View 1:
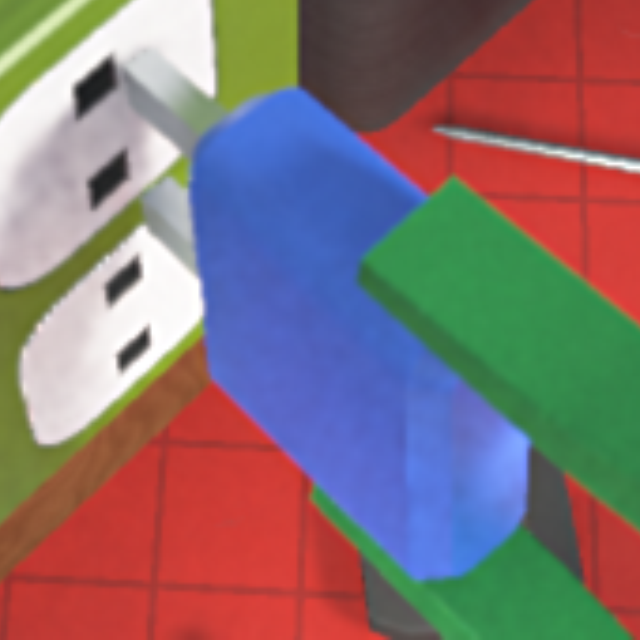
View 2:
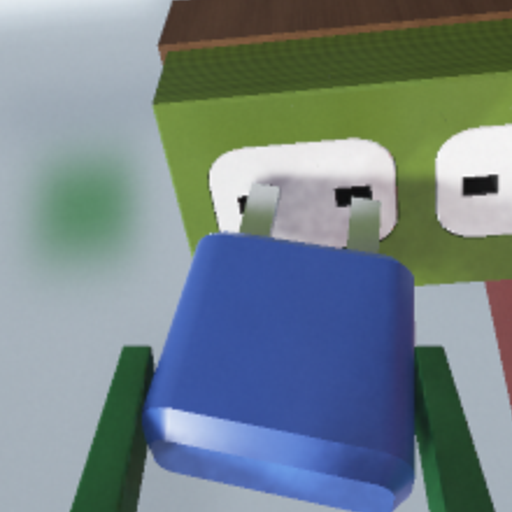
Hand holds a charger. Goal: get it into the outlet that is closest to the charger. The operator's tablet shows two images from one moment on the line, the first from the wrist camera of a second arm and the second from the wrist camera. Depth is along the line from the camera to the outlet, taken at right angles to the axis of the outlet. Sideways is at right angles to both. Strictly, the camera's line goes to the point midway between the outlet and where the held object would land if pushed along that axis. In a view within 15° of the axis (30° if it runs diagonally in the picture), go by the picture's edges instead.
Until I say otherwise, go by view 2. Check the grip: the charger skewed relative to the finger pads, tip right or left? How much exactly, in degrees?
Right, 10 degrees

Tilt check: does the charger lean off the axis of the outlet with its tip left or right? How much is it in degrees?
Right, 10 degrees

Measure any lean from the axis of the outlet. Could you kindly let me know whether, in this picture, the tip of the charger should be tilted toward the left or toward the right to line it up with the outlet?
The tip should be tilted toward the left.

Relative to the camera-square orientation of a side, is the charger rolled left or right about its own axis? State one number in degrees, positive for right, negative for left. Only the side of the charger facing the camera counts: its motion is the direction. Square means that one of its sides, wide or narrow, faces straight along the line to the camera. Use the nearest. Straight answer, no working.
-5

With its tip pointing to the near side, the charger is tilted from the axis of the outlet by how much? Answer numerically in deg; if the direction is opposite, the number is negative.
3

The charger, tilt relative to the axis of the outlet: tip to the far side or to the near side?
Near side

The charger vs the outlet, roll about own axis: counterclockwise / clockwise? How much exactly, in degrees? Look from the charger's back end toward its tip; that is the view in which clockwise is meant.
Clockwise, 7 degrees

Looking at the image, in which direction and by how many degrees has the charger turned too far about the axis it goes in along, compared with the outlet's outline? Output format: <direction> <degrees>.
clockwise 7

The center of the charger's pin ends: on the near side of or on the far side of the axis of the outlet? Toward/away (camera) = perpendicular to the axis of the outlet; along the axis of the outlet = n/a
Near side

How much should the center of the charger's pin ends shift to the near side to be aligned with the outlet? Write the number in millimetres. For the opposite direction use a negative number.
-3.9
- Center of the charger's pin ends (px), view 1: (146, 139)
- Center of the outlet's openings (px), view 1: (102, 134)
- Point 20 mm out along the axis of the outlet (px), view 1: (233, 260)
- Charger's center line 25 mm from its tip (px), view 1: (302, 282)
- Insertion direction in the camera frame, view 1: [-0.69, -0.58, 0.44]
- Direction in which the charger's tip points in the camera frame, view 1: [-0.64, -0.49, 0.59]
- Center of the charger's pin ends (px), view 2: (315, 196)
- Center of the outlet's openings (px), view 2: (305, 200)
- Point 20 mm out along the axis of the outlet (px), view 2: (307, 280)
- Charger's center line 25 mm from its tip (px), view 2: (297, 306)
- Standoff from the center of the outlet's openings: 2.6 mm
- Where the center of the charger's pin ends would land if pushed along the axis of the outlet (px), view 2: (315, 187)
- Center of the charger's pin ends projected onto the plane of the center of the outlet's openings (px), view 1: (129, 123)
